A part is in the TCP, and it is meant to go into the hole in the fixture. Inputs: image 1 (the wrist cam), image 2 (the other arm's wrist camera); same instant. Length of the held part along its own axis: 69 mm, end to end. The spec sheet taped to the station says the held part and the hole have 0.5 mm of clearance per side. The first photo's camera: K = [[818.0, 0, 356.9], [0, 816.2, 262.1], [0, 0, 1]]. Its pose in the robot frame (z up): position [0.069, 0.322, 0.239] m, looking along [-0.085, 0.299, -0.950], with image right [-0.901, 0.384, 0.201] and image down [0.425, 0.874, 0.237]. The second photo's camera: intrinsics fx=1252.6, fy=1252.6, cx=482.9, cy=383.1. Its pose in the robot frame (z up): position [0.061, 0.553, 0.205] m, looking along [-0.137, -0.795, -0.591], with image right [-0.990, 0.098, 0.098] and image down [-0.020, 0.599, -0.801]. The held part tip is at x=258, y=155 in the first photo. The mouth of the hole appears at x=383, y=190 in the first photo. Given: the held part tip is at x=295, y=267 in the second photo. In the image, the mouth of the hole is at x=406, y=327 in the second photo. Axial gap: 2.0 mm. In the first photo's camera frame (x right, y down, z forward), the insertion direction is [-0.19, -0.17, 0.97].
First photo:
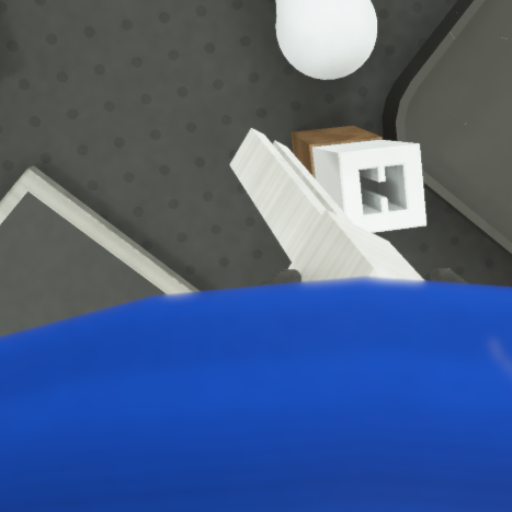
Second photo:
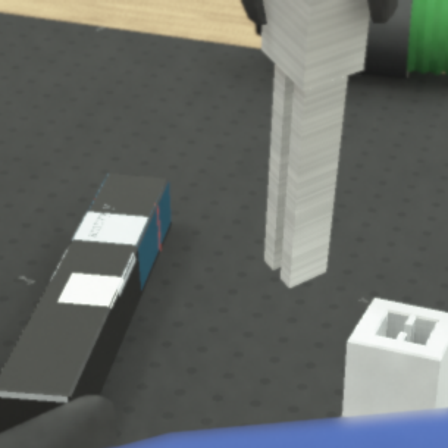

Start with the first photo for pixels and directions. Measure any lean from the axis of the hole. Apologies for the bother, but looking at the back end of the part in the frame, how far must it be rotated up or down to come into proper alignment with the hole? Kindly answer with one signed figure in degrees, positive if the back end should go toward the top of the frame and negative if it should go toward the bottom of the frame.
+16°

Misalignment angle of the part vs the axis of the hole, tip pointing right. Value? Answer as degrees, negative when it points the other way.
-9

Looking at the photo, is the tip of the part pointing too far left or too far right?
It's pointing too far left.

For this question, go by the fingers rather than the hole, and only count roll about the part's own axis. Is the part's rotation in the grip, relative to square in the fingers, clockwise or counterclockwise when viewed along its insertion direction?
Clockwise

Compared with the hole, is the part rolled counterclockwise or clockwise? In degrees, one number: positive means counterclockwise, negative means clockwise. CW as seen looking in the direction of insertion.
-36

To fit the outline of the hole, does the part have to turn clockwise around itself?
no

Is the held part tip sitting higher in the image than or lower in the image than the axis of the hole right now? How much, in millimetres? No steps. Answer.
higher, 7.5 mm

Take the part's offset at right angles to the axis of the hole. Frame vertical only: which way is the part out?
Toward the top

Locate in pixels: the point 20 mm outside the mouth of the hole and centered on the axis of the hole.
x=408, y=198

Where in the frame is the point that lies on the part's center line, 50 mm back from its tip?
x=338, y=262

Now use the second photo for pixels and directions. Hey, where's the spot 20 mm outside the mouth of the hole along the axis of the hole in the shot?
x=415, y=228

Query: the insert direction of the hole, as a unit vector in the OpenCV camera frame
[-0.11, 0.84, 0.53]

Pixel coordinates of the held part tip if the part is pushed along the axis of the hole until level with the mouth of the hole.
x=294, y=276

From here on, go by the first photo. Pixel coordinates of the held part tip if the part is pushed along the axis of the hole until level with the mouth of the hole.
x=257, y=154
